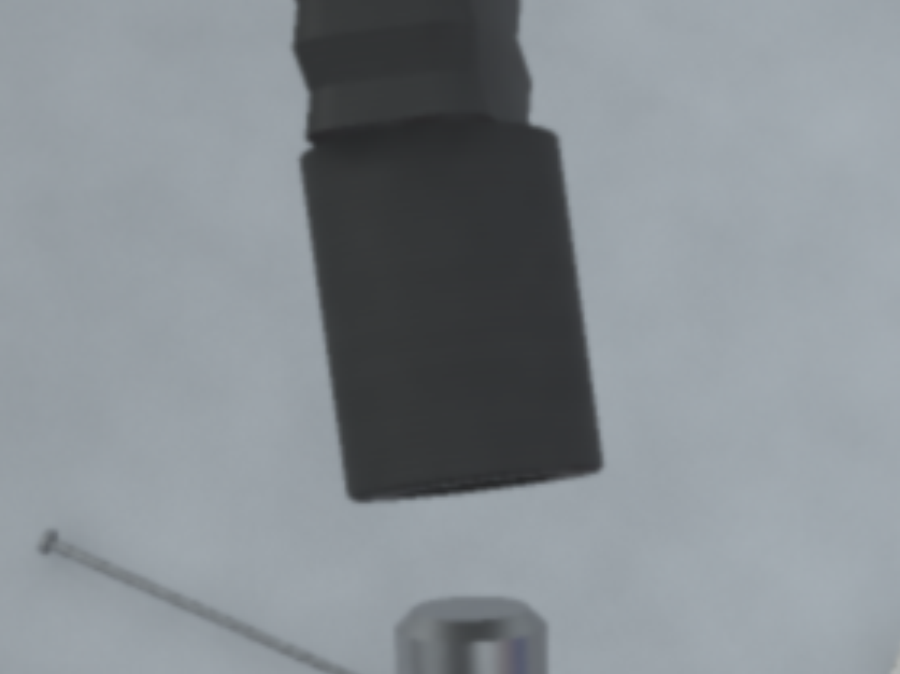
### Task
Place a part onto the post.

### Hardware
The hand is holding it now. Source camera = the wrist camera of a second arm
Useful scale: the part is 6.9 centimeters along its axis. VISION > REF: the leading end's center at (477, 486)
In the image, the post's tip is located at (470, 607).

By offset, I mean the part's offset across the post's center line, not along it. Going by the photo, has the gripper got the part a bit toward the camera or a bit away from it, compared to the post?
A bit toward the camera, 1.5 mm.
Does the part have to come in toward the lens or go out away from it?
out
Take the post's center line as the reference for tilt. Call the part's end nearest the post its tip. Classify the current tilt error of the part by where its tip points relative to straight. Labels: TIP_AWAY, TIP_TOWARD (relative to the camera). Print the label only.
TIP_TOWARD
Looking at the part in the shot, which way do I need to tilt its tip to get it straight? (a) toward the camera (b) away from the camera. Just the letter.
b
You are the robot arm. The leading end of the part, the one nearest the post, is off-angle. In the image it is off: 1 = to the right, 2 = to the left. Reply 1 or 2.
1
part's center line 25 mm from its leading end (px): (418, 64)
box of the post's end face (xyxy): [412, 595, 528, 620]
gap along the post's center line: 7.7 mm
